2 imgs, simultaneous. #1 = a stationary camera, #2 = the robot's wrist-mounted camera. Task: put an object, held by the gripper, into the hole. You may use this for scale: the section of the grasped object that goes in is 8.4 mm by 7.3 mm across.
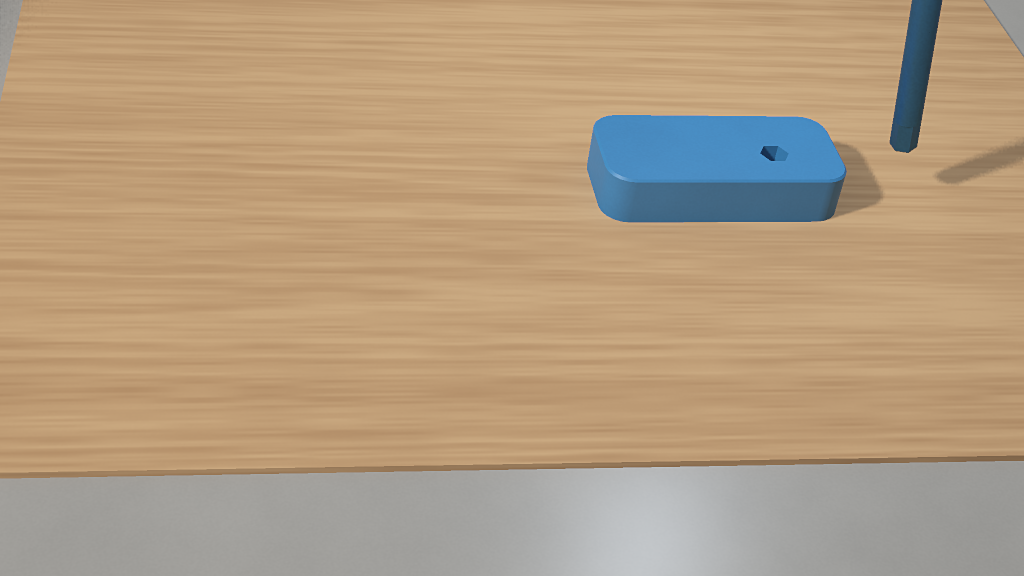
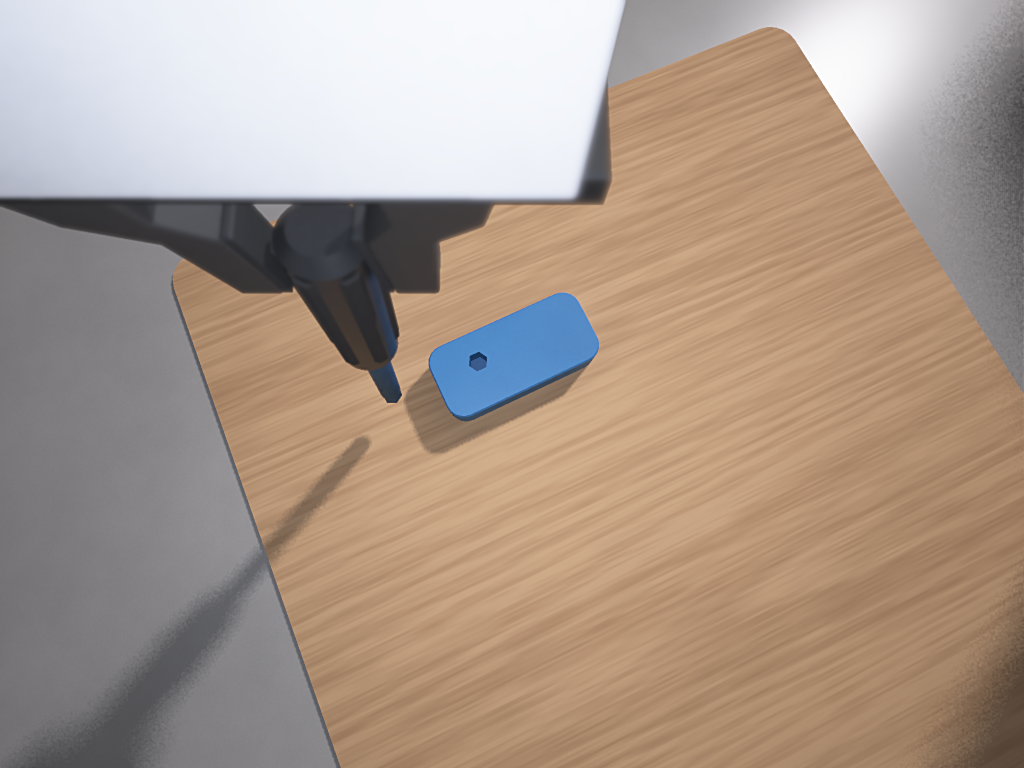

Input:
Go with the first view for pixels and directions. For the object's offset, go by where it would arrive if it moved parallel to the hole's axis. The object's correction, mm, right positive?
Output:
-36.5 mm

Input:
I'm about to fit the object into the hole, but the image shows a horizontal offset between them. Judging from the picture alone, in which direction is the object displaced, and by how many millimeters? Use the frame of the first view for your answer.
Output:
Right, 36.5 mm.

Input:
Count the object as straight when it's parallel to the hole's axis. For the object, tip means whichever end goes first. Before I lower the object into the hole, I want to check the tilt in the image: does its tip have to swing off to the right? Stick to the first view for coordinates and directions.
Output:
No

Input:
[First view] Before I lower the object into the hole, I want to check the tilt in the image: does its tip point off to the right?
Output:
Yes

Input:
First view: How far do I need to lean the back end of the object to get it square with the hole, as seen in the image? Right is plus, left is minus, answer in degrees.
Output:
6.9°

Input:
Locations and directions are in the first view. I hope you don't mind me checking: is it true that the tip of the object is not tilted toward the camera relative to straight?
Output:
Yes

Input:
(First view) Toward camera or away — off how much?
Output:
16.4 mm away from the camera.

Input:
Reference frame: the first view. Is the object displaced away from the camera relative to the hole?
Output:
Yes

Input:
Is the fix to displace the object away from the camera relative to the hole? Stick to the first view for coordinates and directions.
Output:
No
